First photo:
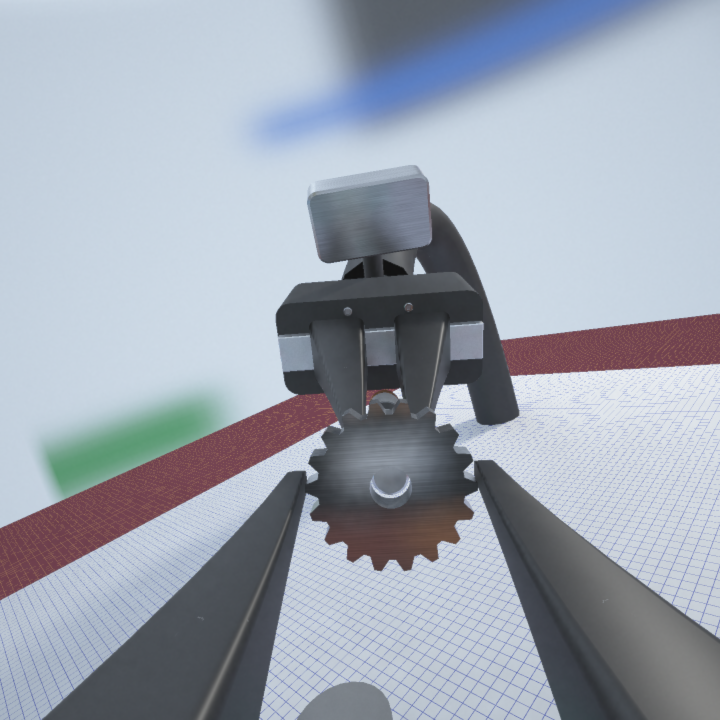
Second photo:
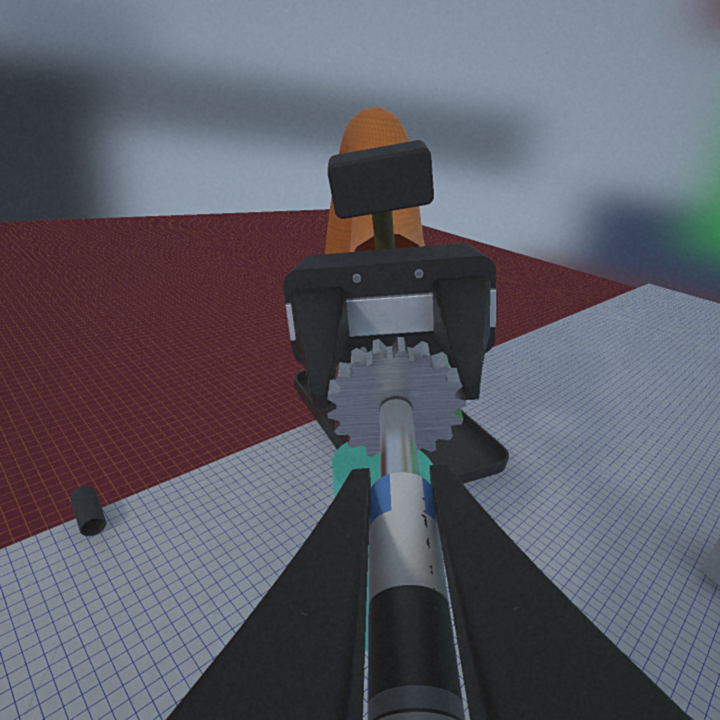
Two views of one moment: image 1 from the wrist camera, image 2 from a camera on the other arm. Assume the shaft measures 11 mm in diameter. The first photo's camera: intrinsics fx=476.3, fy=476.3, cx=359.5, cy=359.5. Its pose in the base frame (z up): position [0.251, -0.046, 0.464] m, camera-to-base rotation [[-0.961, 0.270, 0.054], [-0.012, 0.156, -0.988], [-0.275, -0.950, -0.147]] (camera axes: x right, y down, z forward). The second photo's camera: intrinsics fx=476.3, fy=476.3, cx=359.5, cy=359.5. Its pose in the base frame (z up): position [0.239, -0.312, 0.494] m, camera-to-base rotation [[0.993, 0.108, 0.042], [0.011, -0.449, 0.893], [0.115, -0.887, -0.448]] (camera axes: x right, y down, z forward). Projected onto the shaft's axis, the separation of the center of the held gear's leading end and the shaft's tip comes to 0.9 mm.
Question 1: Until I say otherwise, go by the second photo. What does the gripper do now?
It's lined up and straight, so push it straight on.
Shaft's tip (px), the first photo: (390, 477)
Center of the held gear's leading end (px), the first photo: (390, 478)
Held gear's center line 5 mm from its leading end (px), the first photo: (390, 484)
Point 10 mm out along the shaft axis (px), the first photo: (391, 488)
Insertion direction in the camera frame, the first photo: [0.04, -0.06, 1.00]
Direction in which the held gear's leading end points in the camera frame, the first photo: [0.04, -0.06, 1.00]
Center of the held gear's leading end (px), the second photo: (395, 409)
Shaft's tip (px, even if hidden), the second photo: (395, 410)
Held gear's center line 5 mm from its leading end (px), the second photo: (395, 400)
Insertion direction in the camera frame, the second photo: [-0.02, 0.54, -0.84]
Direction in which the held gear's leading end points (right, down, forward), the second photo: [-0.03, 0.54, -0.84]
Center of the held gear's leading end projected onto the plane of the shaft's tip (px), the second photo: (396, 411)
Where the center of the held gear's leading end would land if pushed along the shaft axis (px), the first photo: (390, 477)
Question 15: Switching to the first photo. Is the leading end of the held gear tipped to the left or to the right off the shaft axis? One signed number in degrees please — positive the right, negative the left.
0
